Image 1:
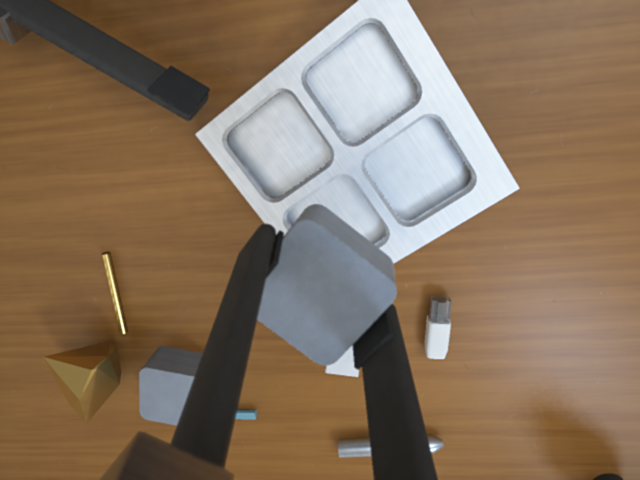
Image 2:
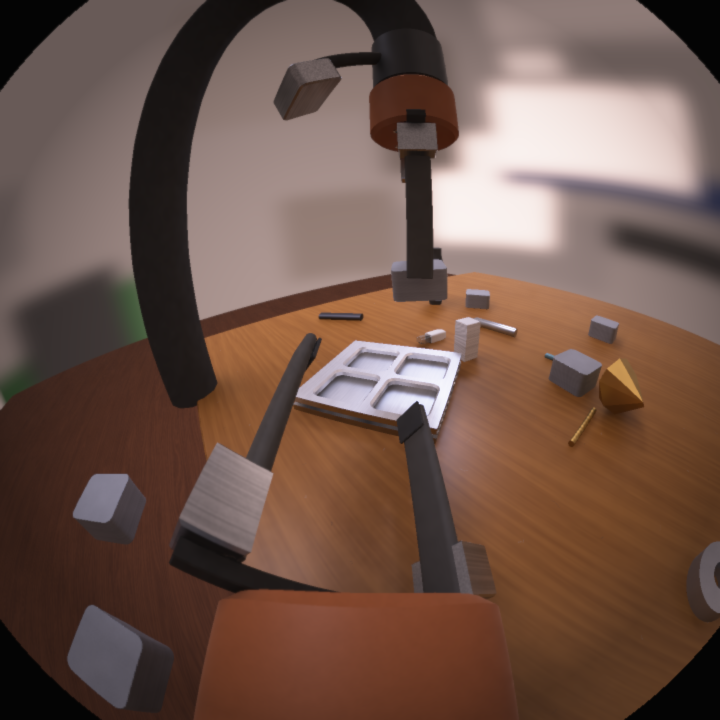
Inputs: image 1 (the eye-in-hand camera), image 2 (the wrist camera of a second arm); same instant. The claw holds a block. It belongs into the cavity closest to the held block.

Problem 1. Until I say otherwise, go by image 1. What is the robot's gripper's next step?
Swing the block's rear end 3° away from the camera, pivoting on its leading end. Roll it 17° clockwise, as seen from its rear end. Shift the block 1 mm right and 5 mm away from the camera. Then push it straight in.
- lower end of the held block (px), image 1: (324, 271)
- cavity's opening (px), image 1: (335, 226)
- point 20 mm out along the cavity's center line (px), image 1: (333, 238)
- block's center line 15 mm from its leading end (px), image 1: (319, 285)
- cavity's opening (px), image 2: (423, 365)
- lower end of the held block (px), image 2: (419, 293)
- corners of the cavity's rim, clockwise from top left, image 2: (408, 352), (450, 358), (441, 380), (393, 372)
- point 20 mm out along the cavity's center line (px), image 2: (423, 346)
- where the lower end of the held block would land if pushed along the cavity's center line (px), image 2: (419, 366)
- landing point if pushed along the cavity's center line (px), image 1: (335, 219)

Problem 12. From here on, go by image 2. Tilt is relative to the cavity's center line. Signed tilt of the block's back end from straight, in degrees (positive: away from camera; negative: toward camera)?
-3°

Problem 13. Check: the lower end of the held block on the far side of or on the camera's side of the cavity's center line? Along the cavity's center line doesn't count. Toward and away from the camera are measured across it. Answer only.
camera's side

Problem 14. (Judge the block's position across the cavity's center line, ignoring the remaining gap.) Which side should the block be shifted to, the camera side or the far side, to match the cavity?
The far side, 3 mm.
